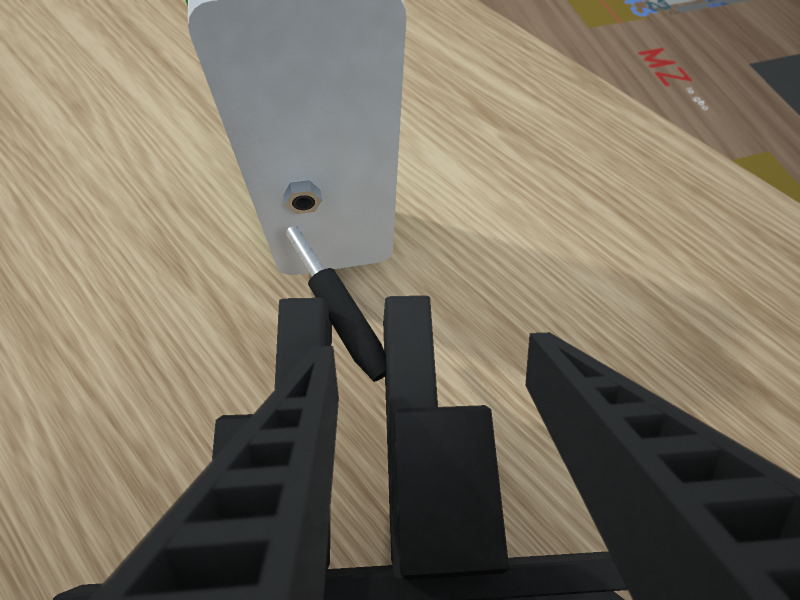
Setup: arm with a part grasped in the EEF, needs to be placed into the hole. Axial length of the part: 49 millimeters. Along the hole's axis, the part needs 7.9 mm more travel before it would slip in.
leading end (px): (291, 229)
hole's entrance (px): (303, 202)
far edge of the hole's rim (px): (304, 207)
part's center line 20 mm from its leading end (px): (325, 283)
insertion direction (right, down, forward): [-0.20, -0.88, 0.44]
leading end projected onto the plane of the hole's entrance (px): (288, 207)
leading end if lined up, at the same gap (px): (306, 225)
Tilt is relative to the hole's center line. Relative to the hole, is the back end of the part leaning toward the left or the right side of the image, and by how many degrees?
Toward the right side, 21 degrees
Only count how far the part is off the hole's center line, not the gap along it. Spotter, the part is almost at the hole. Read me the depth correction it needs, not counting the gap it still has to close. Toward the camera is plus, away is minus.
+1.3 mm
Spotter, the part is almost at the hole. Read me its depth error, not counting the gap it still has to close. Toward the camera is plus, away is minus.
-1.3 mm
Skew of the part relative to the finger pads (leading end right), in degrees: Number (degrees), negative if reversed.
-29
